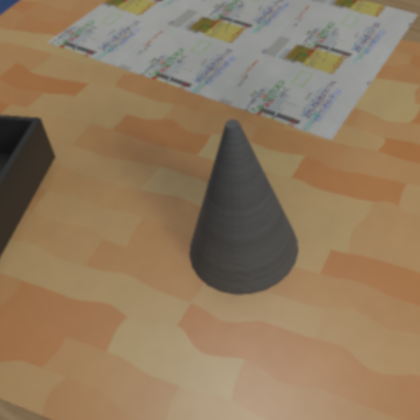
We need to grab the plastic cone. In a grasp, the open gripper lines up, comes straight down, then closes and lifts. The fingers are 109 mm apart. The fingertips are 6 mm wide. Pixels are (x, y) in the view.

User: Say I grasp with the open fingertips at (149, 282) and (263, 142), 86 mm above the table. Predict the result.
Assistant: A finger catches its edge, and pushes it aside.
